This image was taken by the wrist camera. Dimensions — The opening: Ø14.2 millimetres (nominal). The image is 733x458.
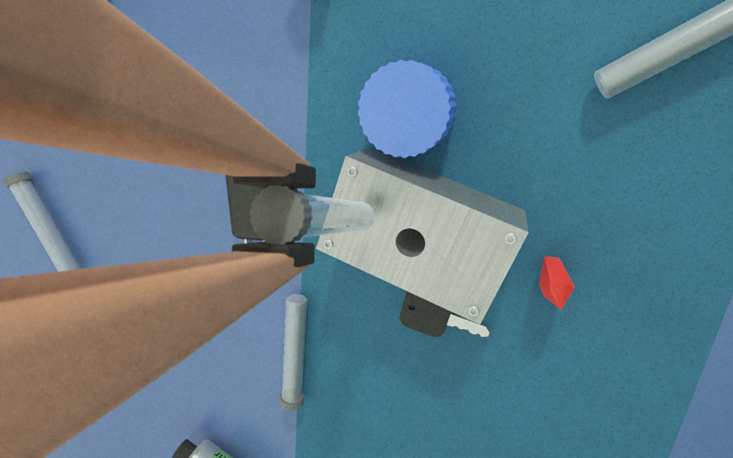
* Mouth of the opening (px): (410, 242)
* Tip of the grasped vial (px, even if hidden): (361, 216)
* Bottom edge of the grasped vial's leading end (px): (360, 229)
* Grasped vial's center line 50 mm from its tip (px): (318, 215)
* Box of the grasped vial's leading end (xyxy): [348, 203, 373, 229]
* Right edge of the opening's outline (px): (425, 244)
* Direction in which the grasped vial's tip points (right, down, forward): [0.27, -0.02, 0.96]
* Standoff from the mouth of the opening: 12.8 mm
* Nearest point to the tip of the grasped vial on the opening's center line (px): (404, 251)
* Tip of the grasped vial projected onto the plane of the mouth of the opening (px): (369, 209)
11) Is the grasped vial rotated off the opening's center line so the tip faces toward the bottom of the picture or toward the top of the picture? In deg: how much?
Down, 15 degrees
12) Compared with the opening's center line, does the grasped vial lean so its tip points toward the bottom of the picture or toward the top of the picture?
Down
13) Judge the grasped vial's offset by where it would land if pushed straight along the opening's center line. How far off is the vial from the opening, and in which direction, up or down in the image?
14.4 mm up
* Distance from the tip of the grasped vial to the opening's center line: 24.5 mm
